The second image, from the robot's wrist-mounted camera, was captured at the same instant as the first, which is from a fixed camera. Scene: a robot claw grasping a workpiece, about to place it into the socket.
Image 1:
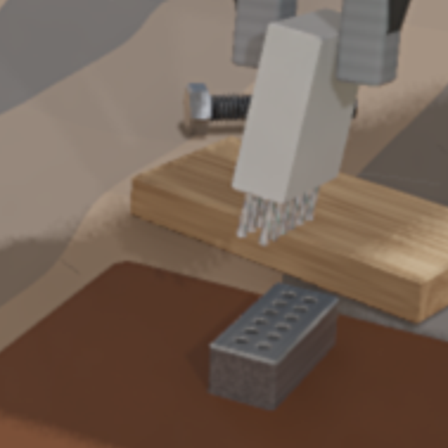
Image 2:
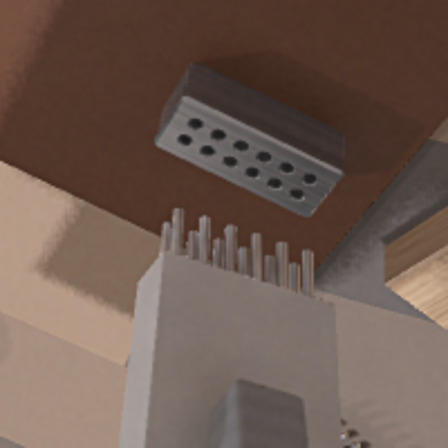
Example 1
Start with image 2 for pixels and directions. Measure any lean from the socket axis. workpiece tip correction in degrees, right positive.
6
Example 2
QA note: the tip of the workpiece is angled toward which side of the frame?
Left
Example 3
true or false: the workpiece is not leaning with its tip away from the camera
true
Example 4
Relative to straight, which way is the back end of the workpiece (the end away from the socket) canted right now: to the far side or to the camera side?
Far side
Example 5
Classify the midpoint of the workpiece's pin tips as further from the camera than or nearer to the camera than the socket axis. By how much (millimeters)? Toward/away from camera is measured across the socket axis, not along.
1 mm nearer
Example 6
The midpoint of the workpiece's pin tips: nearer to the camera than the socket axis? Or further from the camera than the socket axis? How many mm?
1 mm nearer
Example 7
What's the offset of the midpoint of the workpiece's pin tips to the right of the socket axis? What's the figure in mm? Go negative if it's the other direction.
1
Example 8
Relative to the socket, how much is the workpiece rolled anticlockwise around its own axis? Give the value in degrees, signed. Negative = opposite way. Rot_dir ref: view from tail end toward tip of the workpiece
0
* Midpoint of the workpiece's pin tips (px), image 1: [275, 227]
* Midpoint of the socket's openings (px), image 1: [276, 319]
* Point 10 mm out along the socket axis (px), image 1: [280, 258]
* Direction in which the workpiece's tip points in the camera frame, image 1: [-0.19, 0.95, 0.24]
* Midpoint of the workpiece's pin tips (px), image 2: [238, 239]
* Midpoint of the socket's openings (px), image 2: [247, 160]
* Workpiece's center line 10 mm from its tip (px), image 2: [235, 315]
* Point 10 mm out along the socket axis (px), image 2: [237, 214]
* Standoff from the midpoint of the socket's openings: 15 mm
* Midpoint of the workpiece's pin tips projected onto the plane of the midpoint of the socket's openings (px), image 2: [251, 155]
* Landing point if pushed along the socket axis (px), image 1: [269, 317]
